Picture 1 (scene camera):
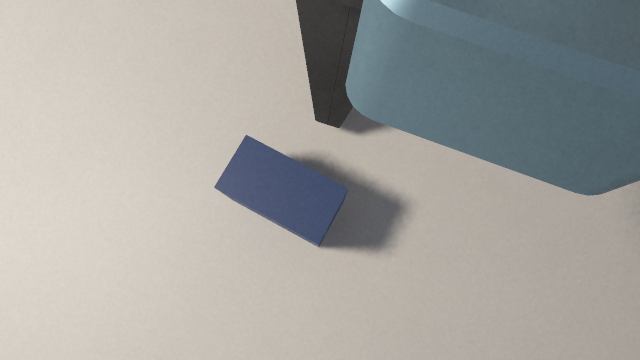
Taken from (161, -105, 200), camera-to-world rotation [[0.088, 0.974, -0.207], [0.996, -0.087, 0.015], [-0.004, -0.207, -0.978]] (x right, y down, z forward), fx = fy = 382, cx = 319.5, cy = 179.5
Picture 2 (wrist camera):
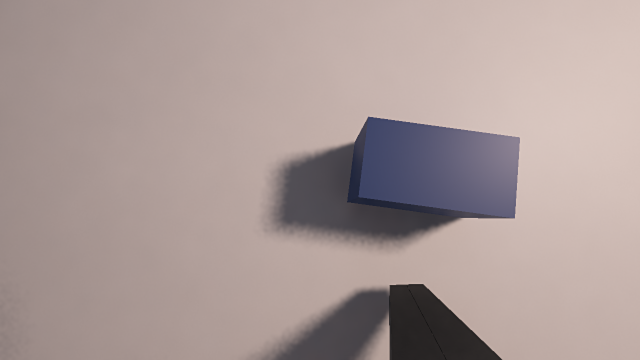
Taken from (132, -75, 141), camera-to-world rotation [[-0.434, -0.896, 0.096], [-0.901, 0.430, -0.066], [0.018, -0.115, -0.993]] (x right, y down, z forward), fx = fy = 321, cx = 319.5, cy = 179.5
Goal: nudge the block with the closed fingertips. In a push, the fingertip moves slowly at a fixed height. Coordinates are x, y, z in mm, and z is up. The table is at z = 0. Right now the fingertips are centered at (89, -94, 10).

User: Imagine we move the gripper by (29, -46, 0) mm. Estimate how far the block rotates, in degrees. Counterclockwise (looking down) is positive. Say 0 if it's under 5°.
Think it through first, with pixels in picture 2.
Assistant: The push goes from (404, 291) to (469, 176).
In picture 2, it goes mostly up.
The center of mass is at (422, 174). Projected to the push's height, it's at (415, 176).
The push's line passes right of the center of mass.
Pushing up, right of the center of mass, turns it counterclockwise.
Answer: 37

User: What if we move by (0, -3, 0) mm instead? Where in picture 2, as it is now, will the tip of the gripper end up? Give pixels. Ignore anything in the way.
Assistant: (411, 288)
